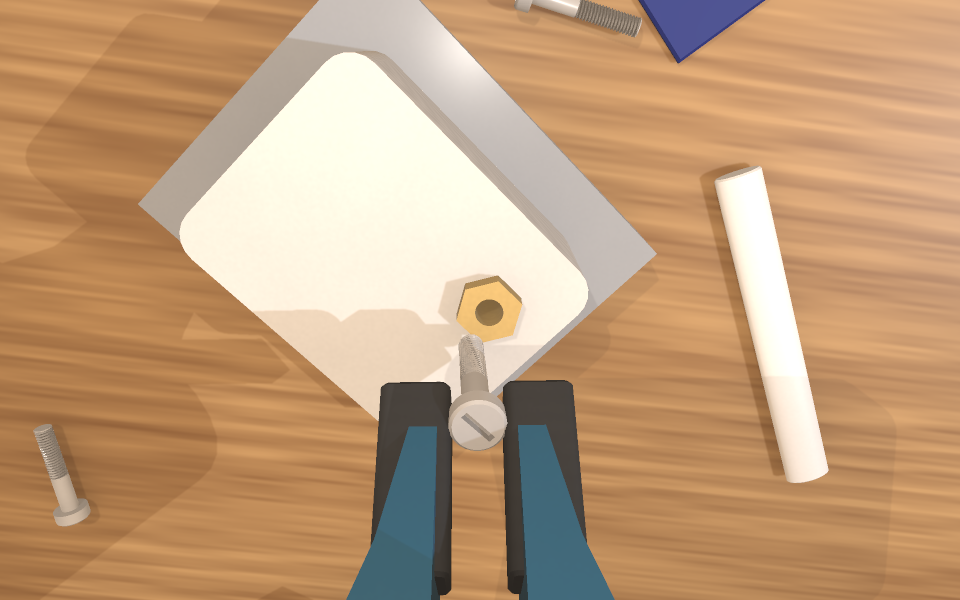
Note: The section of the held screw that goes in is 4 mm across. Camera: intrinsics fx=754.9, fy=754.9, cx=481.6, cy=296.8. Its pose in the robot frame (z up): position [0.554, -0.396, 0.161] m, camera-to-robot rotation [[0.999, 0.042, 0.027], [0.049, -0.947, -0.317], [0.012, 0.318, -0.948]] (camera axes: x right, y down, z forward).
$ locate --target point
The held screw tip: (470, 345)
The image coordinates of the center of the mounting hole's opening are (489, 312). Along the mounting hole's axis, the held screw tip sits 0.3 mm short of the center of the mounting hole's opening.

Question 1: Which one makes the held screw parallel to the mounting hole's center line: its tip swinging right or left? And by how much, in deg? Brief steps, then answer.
Tip at (470, 345)
20 mm back along its center line: (476, 409)
If it were straight, that would be at (470, 401)
The difference has a component of 5.7 px right
At about 7.5 px/mm, that's 5.7 / 7.5 = 0.8 mm
Its back end leans asin(0.8 / 20) = 2° that way, so its tip points left
=> Right, 2°

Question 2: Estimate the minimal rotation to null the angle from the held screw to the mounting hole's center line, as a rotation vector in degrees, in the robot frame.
[-3, -2, 0]

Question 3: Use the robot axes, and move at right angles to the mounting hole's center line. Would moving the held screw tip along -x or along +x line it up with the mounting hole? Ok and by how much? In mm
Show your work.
Move right ≈ 3.0 mm, along [1.00, 0.07, 0.00]
Move to the far side ≈ -5.3 mm, along [0.07, -1.00, 0.00]
x: 3.0 × 1.0 + -5.3 × 0.07 = 2.6 mm
=> +x, 2.6 mm

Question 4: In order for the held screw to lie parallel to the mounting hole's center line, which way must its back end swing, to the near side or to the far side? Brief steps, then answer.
Tip at (470, 345)
20 mm back along its center line: (476, 409)
If it were straight, that would be at (470, 401)
The difference has a component of 7.9 px to the far side
At about 6.77 px/mm, that's 7.9 / 6.77 = 1.2 mm
Its back end leans asin(1.2 / 20) = 3° that way, so its tip points to the near side
=> Near side

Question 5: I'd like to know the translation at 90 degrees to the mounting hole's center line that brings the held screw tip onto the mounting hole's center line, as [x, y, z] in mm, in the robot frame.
[2.6, 5.5, 0.0]

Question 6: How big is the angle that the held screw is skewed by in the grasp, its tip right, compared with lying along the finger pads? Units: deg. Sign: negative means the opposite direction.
-2

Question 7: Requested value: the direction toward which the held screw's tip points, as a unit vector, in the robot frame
[-0.04, 0.06, -1.00]

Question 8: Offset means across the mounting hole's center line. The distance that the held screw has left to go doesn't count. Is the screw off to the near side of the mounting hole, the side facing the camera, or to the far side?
far

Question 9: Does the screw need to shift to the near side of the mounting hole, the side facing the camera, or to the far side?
near
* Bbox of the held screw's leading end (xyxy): [458, 333, 483, 356]
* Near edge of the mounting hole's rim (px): (488, 299)
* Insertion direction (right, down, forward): [-0.01, -0.32, 0.95]
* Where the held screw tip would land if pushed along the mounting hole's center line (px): (470, 344)
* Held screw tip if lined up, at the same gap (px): (489, 313)
